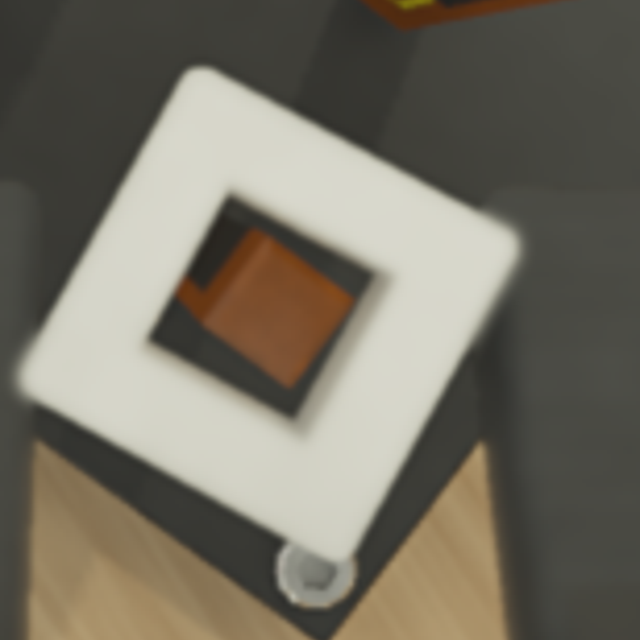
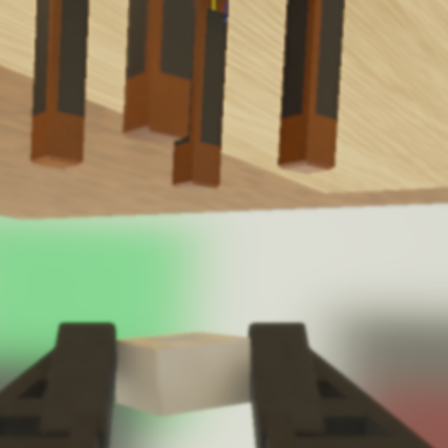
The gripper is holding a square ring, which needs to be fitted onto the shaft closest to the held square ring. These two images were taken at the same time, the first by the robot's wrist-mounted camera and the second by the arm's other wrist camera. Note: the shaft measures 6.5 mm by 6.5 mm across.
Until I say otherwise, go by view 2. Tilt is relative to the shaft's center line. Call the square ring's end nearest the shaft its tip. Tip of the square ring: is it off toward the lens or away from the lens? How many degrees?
Toward the lens, 4°

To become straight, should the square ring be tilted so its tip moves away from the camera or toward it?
It should be tilted so its tip moves away from the camera.

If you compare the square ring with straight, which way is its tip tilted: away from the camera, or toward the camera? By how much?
Toward the camera, 4 degrees

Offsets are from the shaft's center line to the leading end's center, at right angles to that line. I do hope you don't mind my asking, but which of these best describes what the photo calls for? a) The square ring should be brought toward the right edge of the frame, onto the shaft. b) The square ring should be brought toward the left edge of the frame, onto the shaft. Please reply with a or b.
b

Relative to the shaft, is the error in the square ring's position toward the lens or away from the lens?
Away from the lens

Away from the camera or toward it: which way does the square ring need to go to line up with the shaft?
toward

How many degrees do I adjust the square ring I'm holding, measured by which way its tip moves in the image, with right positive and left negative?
6°

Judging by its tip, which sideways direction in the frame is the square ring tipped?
Left

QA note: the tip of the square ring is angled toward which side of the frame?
Left
